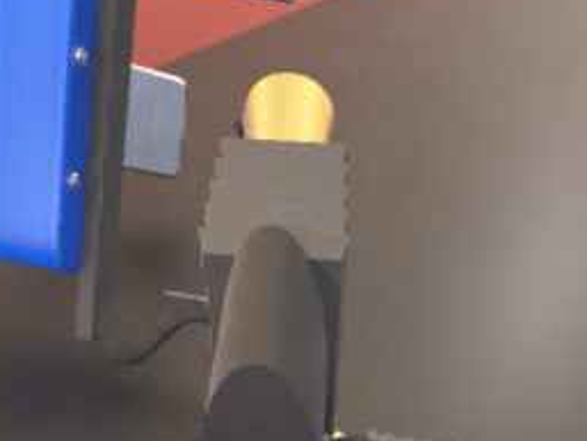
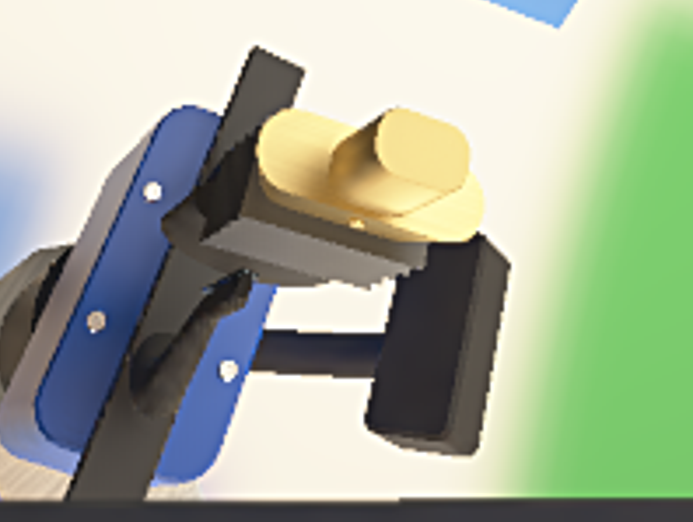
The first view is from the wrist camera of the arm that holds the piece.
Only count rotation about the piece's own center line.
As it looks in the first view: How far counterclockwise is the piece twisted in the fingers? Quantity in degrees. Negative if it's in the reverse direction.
-6.0
